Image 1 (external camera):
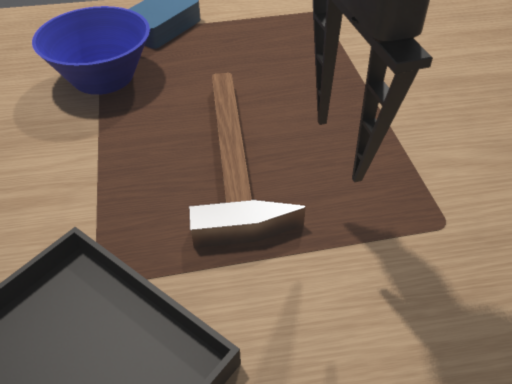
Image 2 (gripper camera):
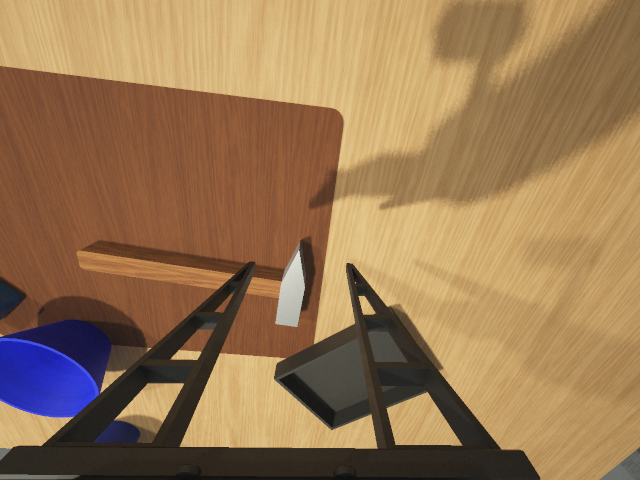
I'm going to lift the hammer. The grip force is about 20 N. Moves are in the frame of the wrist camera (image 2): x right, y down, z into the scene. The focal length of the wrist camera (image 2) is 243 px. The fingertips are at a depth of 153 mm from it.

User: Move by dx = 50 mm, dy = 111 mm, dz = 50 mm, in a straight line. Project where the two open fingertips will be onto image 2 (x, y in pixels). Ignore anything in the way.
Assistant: (331, 391) and (399, 392)

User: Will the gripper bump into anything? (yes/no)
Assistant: no
